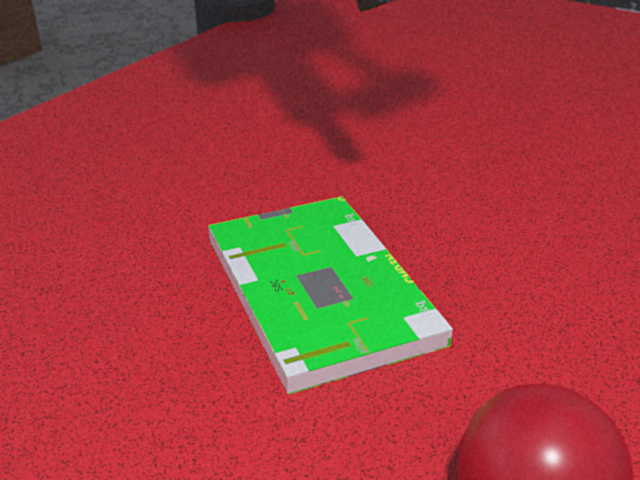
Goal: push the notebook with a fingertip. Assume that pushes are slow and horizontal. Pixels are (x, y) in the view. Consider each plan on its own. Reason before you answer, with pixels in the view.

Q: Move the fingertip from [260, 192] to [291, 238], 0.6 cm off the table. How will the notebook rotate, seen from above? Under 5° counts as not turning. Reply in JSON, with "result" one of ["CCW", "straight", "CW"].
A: Center of mass: [319, 280]
The line of the push goes through the center of mass.
That leaves almost no lever to turn it.
Answer: {"result": "straight"}

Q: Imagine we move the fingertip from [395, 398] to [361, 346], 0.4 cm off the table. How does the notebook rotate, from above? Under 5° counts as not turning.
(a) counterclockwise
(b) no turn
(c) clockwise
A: Center of mass: [319, 280]
The line of the push goes through the center of mass.
That leaves almost no lever to turn it.
Answer: b

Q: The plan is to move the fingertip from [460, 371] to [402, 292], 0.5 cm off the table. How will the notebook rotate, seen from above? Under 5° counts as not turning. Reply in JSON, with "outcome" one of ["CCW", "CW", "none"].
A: Center of mass: [319, 280]
Looking along the push, its line passes 4.0 cm right of the center of mass.
Pushing on the right turns it counterclockwise.
Answer: {"outcome": "CCW"}

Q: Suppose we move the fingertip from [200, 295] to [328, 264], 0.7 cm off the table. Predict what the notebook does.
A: Center of mass: [319, 280]
Looking along the push, its line passes 1.1 cm left of the center of mass.
Pushing on the left turns it clockwise.
Answer: It slides, and turns clockwise by about 15° (seen from above).

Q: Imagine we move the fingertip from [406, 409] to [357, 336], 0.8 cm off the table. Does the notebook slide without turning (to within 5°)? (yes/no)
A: Center of mass: [319, 280]
The line of the push goes through the center of mass.
That leaves almost no lever to turn it.
Answer: yes

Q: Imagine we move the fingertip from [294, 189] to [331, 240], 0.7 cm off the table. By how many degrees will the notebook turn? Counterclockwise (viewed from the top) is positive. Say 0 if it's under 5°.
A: Center of mass: [319, 280]
Looking along the push, its line passes 2.2 cm left of the center of mass.
Pushing on the left turns it clockwise.
Answer: -9
